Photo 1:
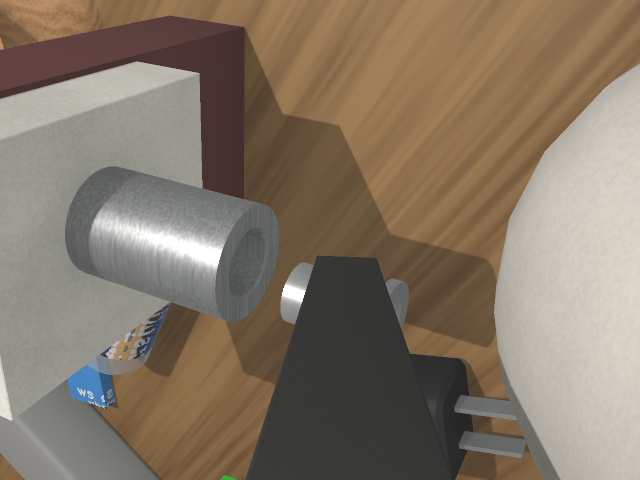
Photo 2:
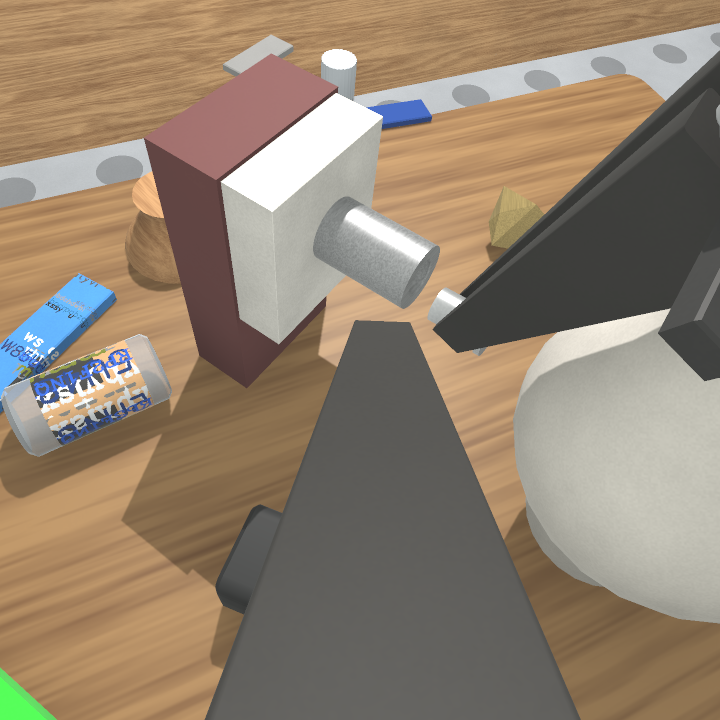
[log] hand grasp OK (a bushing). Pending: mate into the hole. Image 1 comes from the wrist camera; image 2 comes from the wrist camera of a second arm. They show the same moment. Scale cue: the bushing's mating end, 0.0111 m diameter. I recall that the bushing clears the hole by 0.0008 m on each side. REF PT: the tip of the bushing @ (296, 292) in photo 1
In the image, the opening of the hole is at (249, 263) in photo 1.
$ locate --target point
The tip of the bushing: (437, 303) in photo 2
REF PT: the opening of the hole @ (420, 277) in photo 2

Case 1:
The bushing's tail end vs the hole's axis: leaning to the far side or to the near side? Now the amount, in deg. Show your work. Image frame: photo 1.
If it were straight, the bushing would be seen about 68° from end-on
It's seen about 66° from end-on
Its tail end leans 68 - 66 = 2° to the near side, so its leading end points to the far side
=> Near side, 2 degrees
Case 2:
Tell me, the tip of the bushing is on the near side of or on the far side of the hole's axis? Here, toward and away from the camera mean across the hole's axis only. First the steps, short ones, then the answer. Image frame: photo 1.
Photo 1: leading end at (296, 292), hole at (249, 263)
Photo 2: leading end at (437, 303), hole at (420, 277)
Let g be the gap along the axis, d the offset away from photo 1's camera, and s the offset downward in photo 1
s ≈ 2.4 mm
In photo 1 it looks 9.5 mm out along the axis: 0.89 g + 0.45 d = 9.5
In photo 2 it looks 4.2 mm across the axis (down is positive): 0.96 d + 0.29 s = 4.2
Solving: g = 8.8 mm, d = 3.7 mm
=> Far side
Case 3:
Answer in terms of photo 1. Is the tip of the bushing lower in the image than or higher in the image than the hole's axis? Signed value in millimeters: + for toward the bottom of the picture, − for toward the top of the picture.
2.4
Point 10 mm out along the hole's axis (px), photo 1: (298, 278)
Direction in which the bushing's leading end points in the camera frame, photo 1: [-0.88, -0.26, 0.40]
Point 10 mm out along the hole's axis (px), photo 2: (448, 293)
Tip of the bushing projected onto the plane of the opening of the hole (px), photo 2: (412, 289)
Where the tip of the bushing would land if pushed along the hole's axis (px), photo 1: (254, 279)
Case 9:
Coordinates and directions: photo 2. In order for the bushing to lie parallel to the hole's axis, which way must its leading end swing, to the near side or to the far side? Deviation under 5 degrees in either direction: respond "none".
none
